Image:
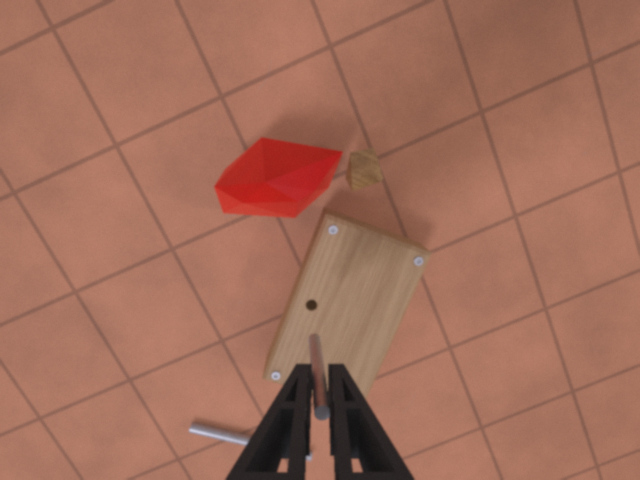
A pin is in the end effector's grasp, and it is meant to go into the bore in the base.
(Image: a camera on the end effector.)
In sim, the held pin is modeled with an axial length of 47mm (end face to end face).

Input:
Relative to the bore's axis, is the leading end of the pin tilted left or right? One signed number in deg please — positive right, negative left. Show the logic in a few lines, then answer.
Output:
Leading end at x=314, y=338
30 mm back along its center line: x=318, y=380
If it were straight, that would be at x=316, y=382
The difference has a component of 2.5 px right
At about 3.18 px/mm, that's 2.5 / 3.18 = 0.8 mm
Its tail end leans asin(0.8 / 30) = 2° that way, so its leading end points left
Final answer: -2
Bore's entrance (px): x=311, y=305
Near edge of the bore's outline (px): x=311, y=299
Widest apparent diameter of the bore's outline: 12 px
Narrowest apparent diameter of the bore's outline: 11 px
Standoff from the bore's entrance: 35.1 mm
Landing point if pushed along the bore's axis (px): x=312, y=304
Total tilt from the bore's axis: 2°
